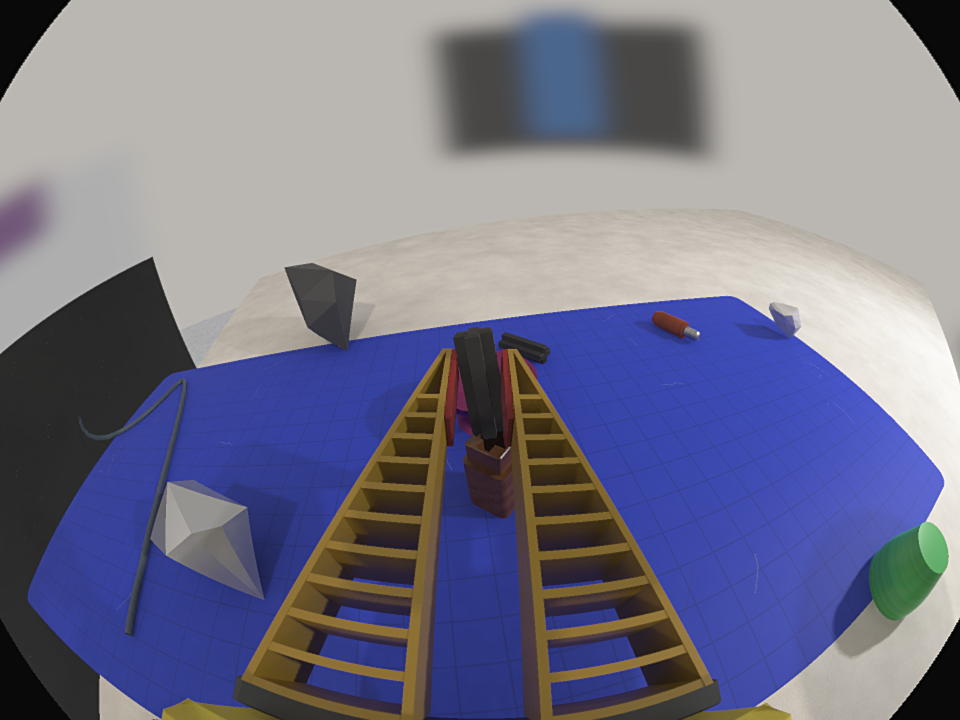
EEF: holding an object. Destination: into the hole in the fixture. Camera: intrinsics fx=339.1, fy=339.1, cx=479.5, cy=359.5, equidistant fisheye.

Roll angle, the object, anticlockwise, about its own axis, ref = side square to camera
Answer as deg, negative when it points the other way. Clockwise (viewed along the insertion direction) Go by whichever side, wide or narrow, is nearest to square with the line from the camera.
-6

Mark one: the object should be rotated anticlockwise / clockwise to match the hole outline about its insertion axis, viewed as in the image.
clockwise

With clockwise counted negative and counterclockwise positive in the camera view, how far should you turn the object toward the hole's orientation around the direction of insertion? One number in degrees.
-35°

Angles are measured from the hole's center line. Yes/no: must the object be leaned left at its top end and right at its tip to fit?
no

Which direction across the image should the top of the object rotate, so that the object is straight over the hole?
Right

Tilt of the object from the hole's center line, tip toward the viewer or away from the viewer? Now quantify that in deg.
toward, 15°

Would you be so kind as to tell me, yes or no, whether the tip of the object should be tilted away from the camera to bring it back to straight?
Yes

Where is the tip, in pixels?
(491, 431)

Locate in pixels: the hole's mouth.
(493, 437)

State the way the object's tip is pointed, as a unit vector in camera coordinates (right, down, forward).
[0.17, 0.94, 0.28]

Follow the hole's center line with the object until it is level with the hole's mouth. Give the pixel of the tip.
(491, 438)

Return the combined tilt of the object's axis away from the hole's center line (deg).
16°
